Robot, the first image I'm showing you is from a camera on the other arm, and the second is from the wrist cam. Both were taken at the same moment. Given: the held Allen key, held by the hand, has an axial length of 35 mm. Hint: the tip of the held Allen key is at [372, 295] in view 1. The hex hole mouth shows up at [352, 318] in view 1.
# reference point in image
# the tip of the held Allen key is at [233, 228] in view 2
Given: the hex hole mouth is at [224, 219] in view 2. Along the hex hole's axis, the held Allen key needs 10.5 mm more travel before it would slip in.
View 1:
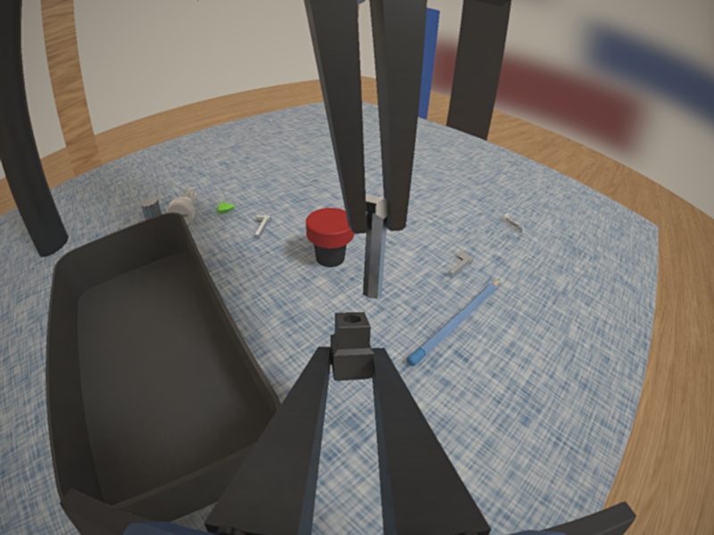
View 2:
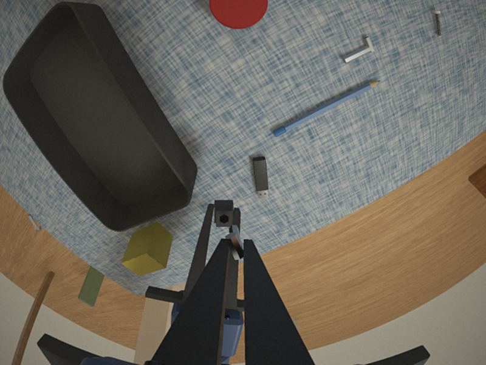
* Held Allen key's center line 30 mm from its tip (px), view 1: [377, 212]
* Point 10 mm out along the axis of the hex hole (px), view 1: [353, 294]
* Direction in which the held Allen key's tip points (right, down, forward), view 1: [-0.05, 0.95, 0.30]
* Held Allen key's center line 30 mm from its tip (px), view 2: [237, 250]
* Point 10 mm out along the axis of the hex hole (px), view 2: [224, 224]
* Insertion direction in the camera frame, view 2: [-0.10, -0.21, 0.97]
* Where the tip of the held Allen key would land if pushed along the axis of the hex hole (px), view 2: [232, 222]
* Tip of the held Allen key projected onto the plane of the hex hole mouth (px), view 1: [370, 321]
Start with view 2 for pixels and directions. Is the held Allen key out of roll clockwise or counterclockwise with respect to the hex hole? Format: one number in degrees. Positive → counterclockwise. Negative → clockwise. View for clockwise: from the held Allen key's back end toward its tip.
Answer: 23
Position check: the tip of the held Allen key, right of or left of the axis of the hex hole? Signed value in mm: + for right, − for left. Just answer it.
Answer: 6.0
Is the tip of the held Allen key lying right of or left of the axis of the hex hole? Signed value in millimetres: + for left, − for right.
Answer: -6.0
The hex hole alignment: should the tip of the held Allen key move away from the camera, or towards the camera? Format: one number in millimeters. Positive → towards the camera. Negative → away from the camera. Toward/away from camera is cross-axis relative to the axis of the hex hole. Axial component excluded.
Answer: 3.8
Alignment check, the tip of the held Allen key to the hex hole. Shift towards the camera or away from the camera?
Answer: Towards
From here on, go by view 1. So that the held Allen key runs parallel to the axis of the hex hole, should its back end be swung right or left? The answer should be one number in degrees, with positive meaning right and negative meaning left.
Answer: 0
